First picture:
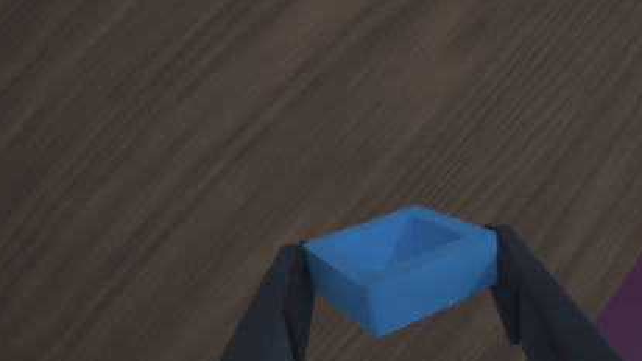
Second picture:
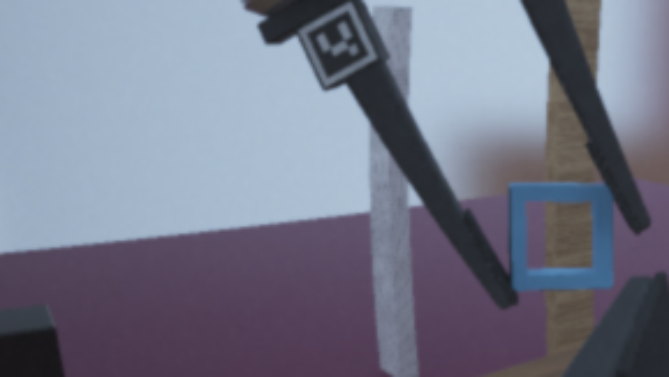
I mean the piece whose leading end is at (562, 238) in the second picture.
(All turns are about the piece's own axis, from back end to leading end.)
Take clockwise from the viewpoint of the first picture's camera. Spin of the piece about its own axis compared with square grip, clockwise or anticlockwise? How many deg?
anticlockwise, 29°
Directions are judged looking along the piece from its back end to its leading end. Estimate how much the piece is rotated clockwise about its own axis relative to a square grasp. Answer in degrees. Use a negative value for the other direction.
-29
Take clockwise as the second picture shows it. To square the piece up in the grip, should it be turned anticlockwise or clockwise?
anticlockwise
